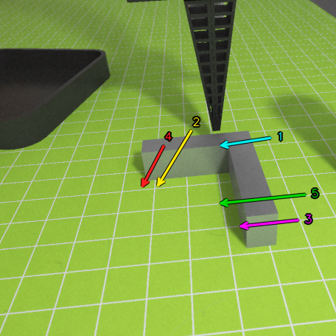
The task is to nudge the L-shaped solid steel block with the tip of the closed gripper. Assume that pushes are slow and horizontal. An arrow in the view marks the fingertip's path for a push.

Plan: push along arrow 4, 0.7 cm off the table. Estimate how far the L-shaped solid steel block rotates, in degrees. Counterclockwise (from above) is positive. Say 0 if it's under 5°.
31
